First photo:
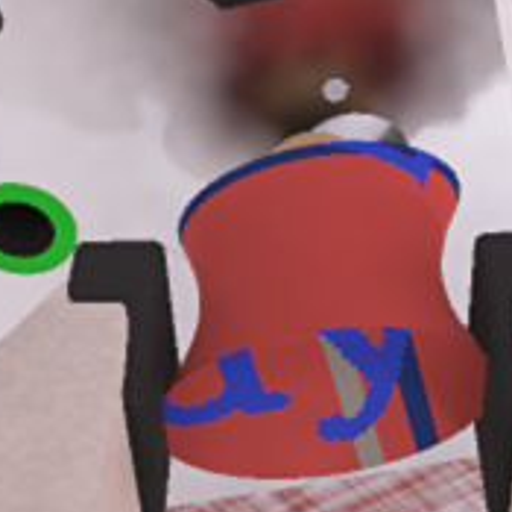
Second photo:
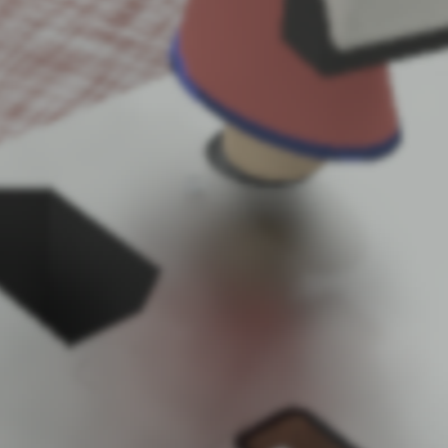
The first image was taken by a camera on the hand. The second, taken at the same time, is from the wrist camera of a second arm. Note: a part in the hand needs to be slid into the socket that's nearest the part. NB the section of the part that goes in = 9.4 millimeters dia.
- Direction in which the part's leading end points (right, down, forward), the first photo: [0.00, -0.57, 0.82]
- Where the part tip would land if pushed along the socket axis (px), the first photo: (315, 154)
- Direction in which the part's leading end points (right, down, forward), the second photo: [0.00, 0.74, 0.68]
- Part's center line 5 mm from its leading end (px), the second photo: (282, 98)
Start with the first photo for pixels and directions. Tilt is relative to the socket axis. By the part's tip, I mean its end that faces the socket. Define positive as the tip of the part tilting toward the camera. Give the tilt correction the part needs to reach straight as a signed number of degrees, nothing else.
2
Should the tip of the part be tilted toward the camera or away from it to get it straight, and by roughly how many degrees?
Toward the camera, 2°
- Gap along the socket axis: 3 mm
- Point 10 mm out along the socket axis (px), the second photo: (272, 55)
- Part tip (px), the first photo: (316, 175)
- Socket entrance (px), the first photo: (354, 160)
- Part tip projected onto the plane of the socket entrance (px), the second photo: (275, 177)
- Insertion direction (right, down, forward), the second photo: [-0.04, 0.75, 0.66]
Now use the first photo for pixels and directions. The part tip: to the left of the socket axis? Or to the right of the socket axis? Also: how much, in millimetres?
3 mm left
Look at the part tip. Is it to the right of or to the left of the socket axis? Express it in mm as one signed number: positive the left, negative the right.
3
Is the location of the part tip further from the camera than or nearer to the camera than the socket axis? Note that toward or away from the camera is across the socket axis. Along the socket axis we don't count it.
Nearer
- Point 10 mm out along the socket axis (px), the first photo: (359, 232)
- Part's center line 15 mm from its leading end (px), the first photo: (319, 285)
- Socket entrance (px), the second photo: (262, 154)
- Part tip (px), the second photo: (278, 148)
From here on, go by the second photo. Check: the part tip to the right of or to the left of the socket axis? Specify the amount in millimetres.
1 mm right
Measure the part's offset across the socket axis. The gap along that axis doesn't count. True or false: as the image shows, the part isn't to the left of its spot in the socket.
True
